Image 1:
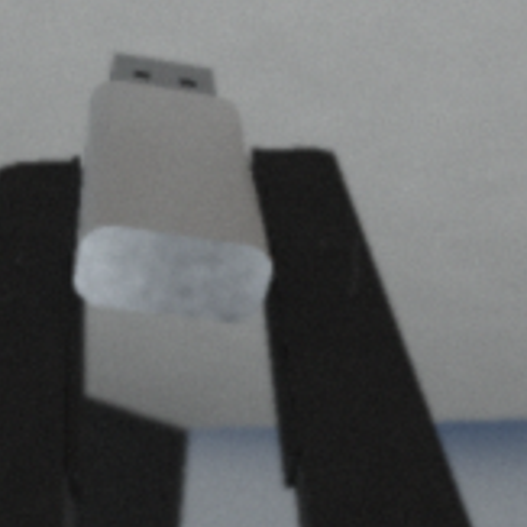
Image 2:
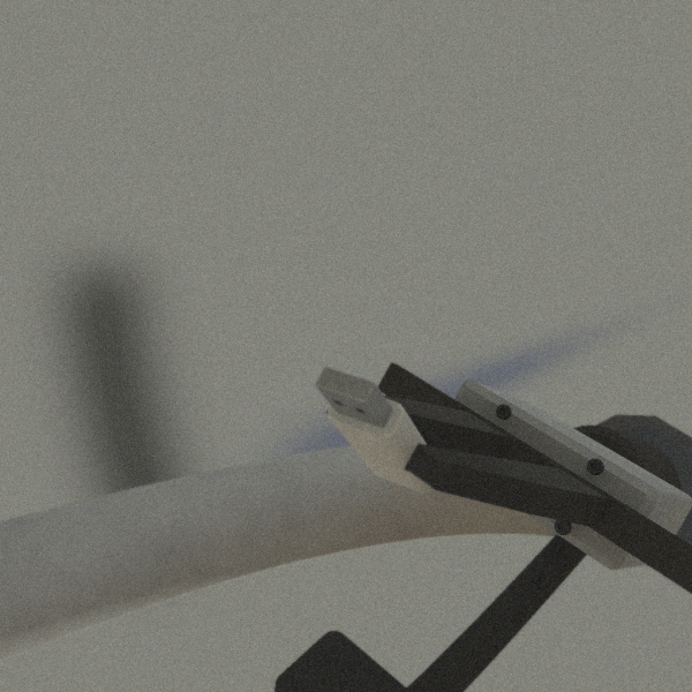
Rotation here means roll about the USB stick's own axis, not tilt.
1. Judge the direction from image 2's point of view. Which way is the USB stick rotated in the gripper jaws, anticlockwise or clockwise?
anticlockwise

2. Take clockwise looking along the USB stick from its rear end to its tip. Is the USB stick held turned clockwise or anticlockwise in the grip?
clockwise

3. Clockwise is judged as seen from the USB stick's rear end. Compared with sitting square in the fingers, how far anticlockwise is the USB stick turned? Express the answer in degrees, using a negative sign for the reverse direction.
-13
